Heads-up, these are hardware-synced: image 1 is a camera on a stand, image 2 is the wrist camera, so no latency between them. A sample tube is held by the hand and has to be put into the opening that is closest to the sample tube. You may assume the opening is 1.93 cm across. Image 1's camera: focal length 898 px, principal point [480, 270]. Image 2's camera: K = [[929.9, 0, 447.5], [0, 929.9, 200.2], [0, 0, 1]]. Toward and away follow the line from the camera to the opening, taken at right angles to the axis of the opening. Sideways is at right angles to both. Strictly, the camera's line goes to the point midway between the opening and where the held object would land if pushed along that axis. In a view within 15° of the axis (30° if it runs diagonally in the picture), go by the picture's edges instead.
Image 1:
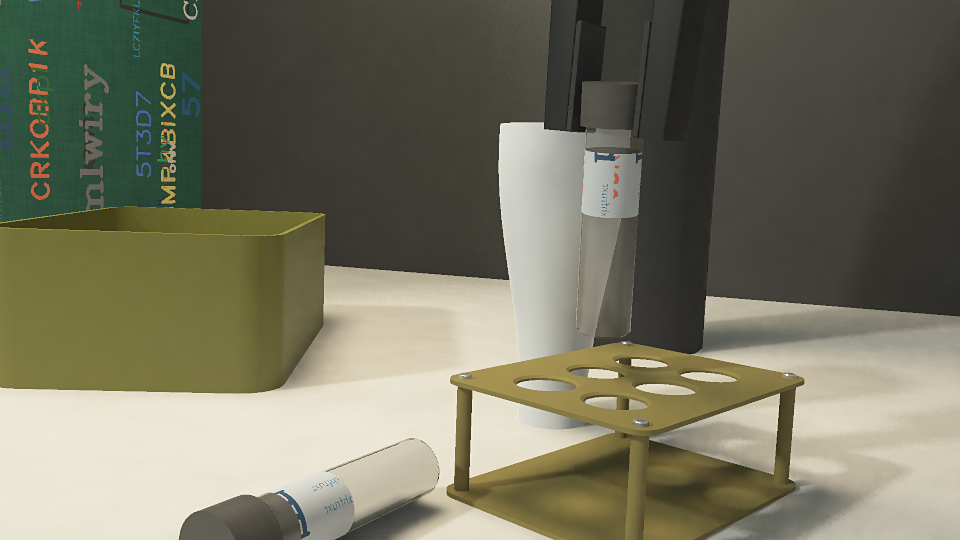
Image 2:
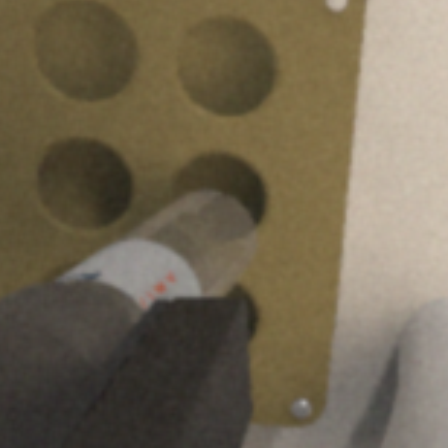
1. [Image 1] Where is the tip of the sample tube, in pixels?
[602, 331]

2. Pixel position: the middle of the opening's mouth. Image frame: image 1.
[597, 371]

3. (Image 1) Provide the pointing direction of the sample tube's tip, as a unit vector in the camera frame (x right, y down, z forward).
[-0.02, 0.97, 0.25]

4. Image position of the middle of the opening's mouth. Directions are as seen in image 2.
[219, 200]

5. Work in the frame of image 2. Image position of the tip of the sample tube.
[210, 237]

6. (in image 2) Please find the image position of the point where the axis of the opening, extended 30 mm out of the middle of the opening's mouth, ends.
[190, 252]

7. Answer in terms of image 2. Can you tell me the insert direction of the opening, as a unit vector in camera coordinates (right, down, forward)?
[-0.06, -0.31, 0.95]

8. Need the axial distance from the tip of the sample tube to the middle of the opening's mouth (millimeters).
13.5 mm

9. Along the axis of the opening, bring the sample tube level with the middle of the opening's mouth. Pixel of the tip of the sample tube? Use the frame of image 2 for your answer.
[222, 214]

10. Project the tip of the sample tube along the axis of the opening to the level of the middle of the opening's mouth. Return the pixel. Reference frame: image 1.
[600, 369]

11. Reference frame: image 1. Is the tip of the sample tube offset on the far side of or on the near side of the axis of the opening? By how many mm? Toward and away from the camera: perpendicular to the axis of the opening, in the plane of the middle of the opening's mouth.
Far side, 3.0 mm

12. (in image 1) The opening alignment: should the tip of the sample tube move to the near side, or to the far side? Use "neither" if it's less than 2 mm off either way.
Near side

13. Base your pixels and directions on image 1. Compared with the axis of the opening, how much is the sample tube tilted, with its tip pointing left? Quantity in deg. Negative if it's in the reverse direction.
0

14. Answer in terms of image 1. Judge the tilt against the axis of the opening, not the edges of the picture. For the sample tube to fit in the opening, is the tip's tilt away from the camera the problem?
Yes

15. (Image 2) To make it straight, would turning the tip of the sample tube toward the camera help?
Yes
